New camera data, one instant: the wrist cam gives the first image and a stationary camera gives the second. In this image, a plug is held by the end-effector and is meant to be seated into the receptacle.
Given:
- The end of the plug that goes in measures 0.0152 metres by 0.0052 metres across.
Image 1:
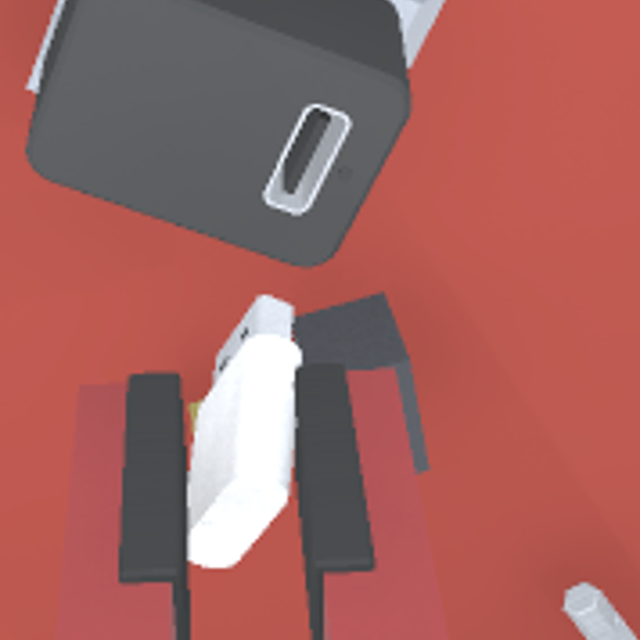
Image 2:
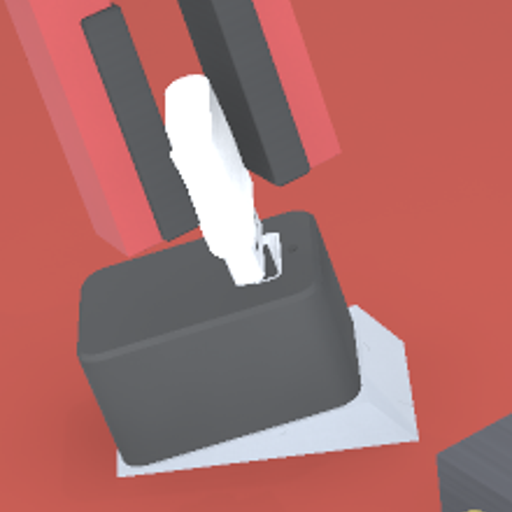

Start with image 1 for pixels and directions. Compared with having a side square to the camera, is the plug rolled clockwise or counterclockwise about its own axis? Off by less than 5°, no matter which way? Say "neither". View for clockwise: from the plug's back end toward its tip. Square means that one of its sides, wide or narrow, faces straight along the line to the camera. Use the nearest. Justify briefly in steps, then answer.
Across its tip, its midline runs from [236, 326] to [271, 339]
Square to the camera, that would run from [235, 330] to [273, 335]
So it's rolled about 21° clockwise
Answer: Clockwise
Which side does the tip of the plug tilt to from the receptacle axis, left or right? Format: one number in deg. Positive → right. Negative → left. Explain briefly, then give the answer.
Tip at [254, 333]
30 mm back along its center line: [234, 509]
If it were straight, that would be at [253, 480]
The difference has a component of 20.5 px left
At about 8.18 px/mm, that's 20.5 / 8.18 = 2.5 mm
Its back end leans asin(2.5 / 30) = 5° that way, so its tip points right
Answer: 5
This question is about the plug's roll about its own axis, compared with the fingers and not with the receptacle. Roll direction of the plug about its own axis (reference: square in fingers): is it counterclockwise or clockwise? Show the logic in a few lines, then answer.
Across its tip, its midline runs from [236, 326] to [271, 339]
Square in the fingers, that would run from [235, 332] to [273, 333]
So it's rolled about 27° clockwise
Answer: Clockwise
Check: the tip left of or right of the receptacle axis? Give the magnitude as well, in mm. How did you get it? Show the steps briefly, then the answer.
Tip at [254, 333], receptacle at [306, 160]
Gap along the axis ≈ 12.8 mm
Pushed straight in, it lands at [254, 278]
Its miss has a component of 54.0 px left
Scale that way ≈ 7.3 px/mm
Offset = 54.0 / 7.3 = 7.4 mm
Answer: 7.4 mm left
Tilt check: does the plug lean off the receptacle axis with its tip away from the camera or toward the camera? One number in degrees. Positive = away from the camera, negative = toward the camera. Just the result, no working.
-10
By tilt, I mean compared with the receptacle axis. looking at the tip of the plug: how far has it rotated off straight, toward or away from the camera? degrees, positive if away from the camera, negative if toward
-10°
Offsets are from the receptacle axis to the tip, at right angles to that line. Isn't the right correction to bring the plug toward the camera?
Yes
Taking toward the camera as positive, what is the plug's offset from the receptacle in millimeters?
-18.9 mm
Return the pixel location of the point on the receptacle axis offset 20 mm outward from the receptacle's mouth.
[310, 243]
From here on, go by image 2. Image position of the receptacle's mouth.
[263, 258]
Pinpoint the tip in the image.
[248, 254]
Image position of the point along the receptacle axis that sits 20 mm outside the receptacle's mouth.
[227, 165]
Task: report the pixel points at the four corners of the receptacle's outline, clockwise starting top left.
[247, 241], [276, 232], [279, 275], [249, 284]
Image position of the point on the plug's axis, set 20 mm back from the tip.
[211, 169]
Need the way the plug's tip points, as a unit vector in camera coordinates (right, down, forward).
[0.25, 0.72, 0.65]
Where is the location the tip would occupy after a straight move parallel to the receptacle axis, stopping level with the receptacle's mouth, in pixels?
[272, 314]
